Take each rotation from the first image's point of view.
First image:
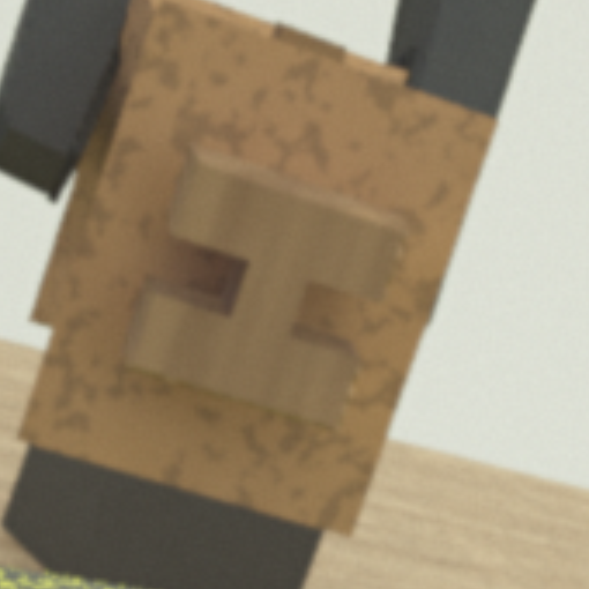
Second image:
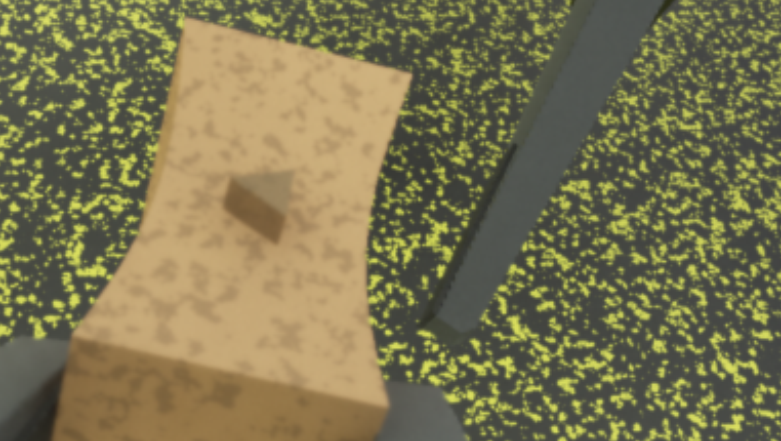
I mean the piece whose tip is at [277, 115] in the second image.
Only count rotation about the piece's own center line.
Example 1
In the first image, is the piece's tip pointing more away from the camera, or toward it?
toward
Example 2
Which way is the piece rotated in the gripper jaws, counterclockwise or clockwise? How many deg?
9° counterclockwise
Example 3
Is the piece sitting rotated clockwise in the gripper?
no
